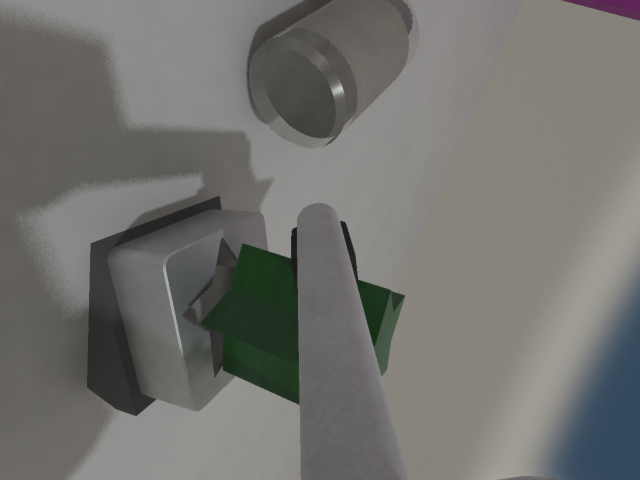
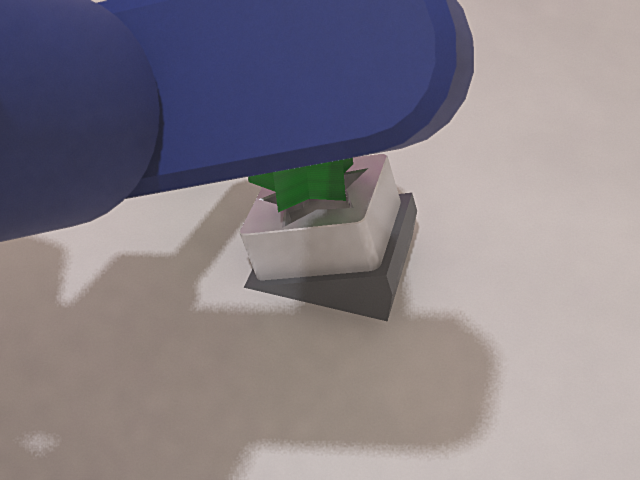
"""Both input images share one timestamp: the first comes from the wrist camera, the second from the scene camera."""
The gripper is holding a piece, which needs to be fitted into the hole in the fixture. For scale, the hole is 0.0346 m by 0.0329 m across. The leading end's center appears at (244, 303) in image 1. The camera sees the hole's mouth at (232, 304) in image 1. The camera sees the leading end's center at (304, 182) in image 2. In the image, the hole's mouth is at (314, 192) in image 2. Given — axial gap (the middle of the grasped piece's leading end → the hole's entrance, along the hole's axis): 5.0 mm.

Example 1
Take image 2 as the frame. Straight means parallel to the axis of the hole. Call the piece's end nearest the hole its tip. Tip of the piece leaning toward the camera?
No
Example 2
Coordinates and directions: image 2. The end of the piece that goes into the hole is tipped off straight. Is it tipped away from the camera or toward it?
away
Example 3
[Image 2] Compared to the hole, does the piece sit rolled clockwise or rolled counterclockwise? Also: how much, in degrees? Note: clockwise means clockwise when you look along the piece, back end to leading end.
counterclockwise, 6°
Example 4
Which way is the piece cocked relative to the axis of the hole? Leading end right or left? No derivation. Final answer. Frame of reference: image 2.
left
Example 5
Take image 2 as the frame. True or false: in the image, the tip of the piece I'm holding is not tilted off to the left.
False
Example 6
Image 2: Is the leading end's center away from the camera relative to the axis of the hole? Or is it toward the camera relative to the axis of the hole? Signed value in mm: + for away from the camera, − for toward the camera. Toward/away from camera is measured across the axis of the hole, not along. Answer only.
-0.4
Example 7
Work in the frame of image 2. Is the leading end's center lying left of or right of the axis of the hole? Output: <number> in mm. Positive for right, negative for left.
-2.1
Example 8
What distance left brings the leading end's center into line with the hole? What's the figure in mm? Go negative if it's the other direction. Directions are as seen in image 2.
-2.1
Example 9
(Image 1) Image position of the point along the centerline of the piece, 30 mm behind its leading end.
(351, 343)
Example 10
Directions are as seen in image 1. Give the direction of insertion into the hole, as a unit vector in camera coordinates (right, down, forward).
[-0.90, -0.07, 0.44]
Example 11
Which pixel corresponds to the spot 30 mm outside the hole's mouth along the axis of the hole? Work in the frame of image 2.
(286, 110)
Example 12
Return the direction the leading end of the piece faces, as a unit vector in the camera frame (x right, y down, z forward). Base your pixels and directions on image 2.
[0.08, 0.81, 0.58]
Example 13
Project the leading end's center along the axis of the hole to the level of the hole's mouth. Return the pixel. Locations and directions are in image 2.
(308, 195)
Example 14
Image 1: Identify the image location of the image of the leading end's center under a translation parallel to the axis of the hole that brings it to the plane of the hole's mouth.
(229, 300)
